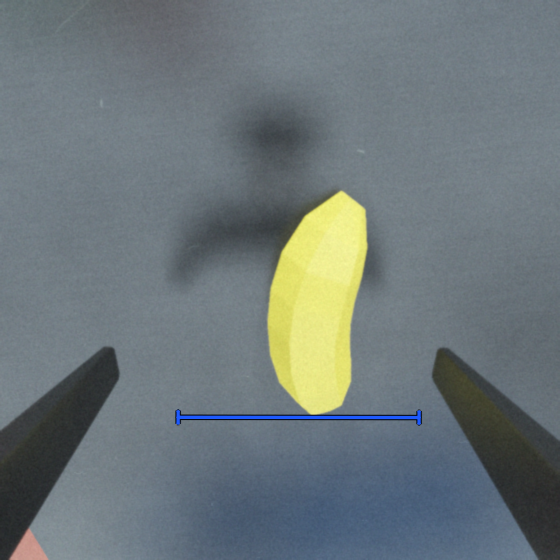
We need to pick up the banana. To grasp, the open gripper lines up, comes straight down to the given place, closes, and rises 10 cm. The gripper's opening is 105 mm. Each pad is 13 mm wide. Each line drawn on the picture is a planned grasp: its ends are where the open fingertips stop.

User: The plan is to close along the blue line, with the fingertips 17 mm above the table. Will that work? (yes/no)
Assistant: no
